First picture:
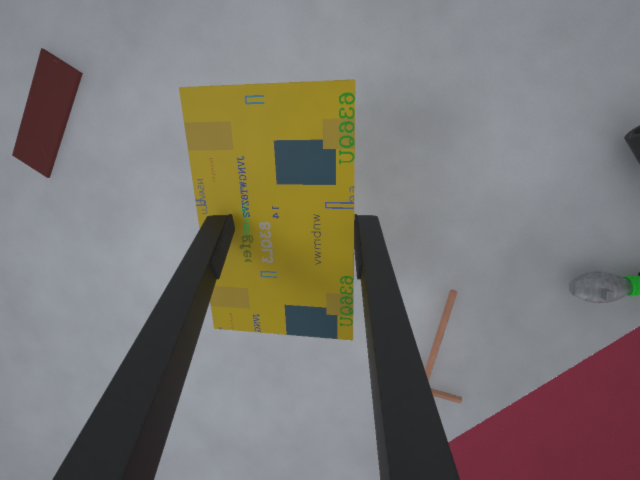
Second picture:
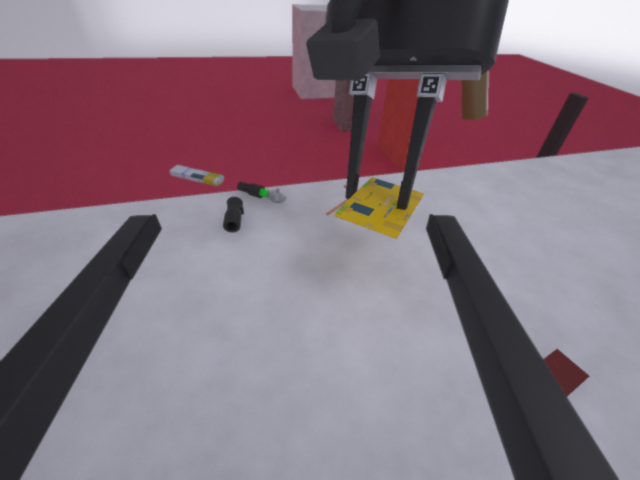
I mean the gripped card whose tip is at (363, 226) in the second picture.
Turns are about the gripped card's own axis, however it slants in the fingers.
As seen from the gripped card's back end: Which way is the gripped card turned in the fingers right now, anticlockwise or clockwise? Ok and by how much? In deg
9 degrees anticlockwise
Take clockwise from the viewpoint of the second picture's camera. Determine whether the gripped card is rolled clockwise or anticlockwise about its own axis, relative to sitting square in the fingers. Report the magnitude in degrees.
9 degrees clockwise
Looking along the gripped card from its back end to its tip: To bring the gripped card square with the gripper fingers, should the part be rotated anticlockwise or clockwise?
clockwise
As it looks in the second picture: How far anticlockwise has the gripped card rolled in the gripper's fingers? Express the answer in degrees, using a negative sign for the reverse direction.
-9
